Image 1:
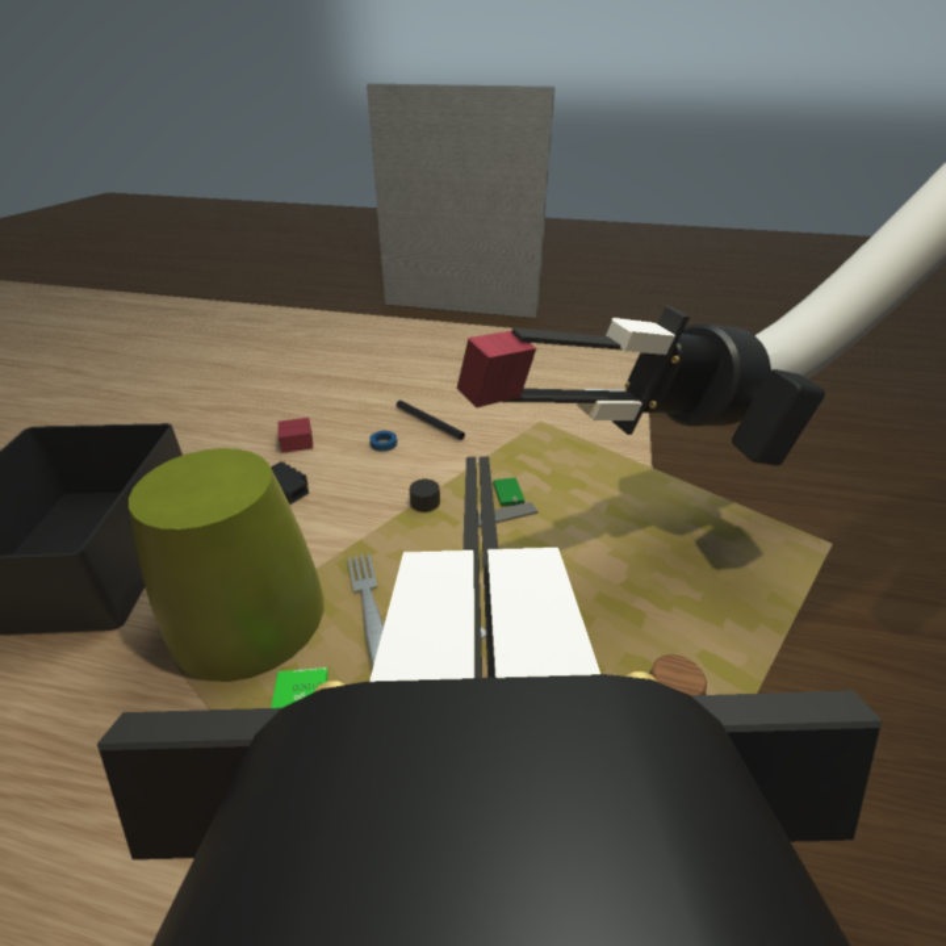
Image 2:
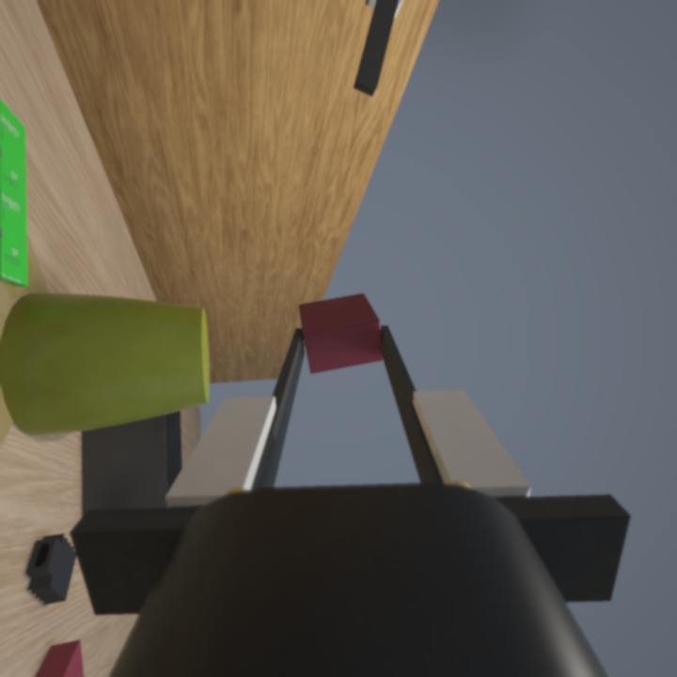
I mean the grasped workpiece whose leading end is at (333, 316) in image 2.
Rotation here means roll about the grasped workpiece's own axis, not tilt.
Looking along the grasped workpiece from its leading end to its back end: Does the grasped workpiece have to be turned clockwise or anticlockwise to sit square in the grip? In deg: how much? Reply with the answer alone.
Anticlockwise, 5°
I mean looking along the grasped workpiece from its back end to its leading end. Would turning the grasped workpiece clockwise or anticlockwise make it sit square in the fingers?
Clockwise
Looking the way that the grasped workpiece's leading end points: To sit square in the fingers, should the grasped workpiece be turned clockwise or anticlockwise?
Clockwise
